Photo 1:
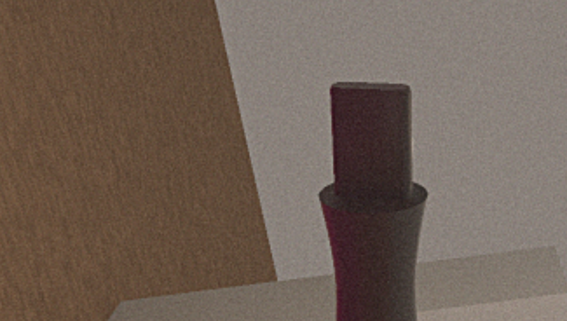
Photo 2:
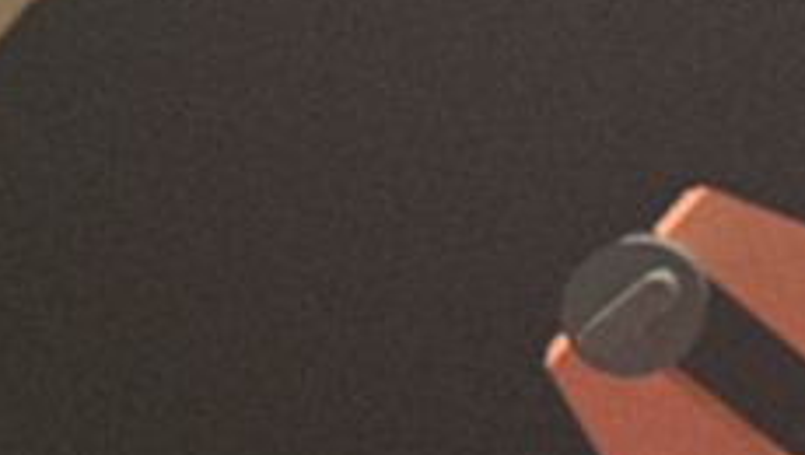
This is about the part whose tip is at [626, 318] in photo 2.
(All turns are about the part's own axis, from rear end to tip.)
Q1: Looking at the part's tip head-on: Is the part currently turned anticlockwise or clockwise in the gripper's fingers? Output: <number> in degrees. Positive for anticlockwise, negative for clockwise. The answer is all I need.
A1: -9.6
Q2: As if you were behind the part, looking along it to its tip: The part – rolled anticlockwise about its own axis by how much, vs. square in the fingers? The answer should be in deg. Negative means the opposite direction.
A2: 9.6
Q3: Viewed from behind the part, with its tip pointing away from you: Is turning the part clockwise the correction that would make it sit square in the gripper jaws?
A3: Yes
